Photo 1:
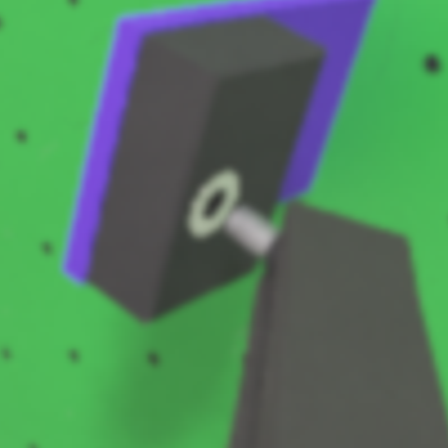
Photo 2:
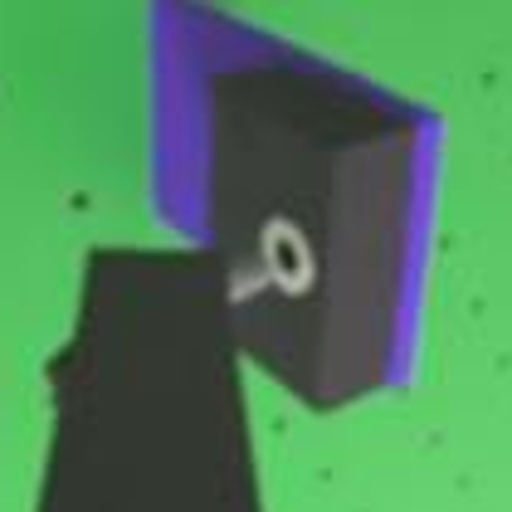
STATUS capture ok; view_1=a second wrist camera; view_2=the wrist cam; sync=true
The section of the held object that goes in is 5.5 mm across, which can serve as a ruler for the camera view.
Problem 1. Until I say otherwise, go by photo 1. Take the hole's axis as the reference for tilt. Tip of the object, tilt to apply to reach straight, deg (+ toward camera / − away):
8°
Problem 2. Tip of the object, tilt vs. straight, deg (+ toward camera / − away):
-8°
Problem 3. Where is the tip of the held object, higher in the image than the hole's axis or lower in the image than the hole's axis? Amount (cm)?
Lower, 0.02 cm
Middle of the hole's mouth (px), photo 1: (214, 204)
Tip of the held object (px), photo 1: (235, 218)
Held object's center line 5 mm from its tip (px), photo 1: (255, 233)
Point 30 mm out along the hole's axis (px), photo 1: (355, 295)
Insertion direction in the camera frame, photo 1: [-0.78, -0.51, 0.37]
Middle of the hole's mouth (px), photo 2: (286, 256)
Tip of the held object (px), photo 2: (263, 265)
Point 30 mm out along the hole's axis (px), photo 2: (123, 316)
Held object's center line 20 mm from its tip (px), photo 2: (165, 319)
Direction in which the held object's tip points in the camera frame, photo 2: [0.77, -0.41, 0.50]
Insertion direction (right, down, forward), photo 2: [0.85, -0.31, 0.43]
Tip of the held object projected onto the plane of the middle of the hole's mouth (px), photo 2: (287, 256)
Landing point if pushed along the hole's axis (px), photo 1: (213, 204)
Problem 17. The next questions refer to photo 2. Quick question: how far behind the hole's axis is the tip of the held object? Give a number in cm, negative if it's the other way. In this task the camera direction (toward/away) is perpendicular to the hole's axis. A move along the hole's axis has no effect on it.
-0.02
